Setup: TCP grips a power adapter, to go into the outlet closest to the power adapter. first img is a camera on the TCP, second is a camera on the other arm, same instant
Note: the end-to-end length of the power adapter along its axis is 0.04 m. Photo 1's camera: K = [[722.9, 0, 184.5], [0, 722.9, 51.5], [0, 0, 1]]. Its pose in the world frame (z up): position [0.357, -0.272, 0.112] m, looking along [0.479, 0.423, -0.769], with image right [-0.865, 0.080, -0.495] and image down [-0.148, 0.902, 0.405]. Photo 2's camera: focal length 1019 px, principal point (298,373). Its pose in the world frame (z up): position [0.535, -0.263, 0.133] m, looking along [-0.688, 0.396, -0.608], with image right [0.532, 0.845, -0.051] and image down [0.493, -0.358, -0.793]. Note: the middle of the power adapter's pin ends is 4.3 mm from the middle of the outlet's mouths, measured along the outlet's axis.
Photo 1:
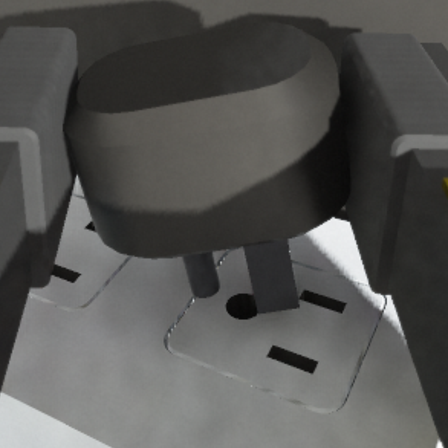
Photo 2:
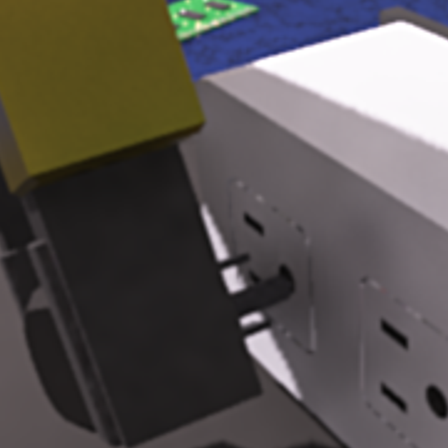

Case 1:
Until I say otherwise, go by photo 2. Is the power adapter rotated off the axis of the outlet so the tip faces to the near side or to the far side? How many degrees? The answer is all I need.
7° to the far side
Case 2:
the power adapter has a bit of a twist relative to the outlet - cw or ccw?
ccw
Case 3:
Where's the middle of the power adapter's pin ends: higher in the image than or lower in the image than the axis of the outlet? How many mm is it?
3.8 mm lower
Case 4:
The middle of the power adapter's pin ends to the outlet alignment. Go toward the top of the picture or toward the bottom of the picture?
Up
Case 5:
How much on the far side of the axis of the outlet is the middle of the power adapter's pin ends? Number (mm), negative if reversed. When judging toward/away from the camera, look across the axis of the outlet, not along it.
-4.6
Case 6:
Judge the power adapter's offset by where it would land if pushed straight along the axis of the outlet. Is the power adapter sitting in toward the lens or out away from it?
in
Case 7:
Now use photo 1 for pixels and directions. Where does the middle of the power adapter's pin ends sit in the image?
(242,283)
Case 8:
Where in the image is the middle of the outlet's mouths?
(277,318)
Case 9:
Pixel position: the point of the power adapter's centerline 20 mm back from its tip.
(219,182)
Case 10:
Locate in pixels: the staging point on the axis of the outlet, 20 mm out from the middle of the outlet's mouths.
(273,215)
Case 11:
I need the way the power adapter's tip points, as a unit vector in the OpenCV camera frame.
[0.21, 0.88, 0.42]
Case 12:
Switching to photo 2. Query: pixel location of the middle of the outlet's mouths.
(270,265)
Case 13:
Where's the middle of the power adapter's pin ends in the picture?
(267,289)
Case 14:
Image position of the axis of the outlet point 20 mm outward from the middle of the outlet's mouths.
(173,301)
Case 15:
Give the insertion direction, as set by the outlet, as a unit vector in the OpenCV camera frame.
[0.85, -0.36, 0.40]
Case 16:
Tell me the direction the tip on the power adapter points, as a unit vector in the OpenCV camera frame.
[0.79, -0.35, 0.51]
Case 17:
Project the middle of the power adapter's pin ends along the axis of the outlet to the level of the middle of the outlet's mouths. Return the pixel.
(287,281)
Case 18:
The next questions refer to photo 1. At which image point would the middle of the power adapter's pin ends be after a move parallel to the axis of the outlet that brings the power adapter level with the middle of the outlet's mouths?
(243,304)
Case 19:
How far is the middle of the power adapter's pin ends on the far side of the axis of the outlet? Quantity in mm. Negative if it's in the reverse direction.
3.1
